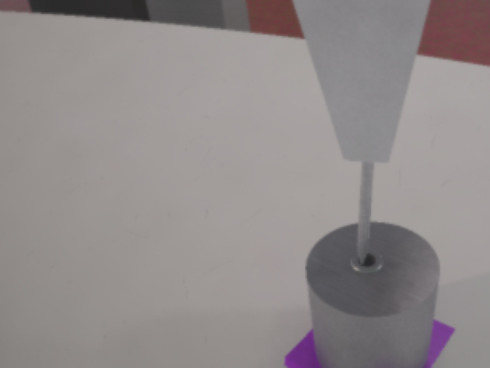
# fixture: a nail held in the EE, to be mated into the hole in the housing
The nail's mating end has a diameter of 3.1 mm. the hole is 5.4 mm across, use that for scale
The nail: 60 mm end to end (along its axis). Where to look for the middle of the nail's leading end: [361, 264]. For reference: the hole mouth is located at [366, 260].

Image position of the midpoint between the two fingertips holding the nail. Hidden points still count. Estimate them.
[372, 139]

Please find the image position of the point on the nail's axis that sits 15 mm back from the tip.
[364, 219]

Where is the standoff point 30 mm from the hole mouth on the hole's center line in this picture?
[366, 174]

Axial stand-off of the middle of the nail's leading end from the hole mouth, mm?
1.7 mm

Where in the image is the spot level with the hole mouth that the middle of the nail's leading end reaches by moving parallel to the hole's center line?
[361, 268]

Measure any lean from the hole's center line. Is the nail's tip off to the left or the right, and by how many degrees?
The left, 3°

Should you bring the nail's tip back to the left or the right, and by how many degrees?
The right, 3°

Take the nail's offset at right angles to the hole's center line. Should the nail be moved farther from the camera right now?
Yes

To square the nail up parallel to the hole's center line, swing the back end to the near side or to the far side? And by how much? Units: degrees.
near side, 7°

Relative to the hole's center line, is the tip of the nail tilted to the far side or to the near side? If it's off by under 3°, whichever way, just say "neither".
near side
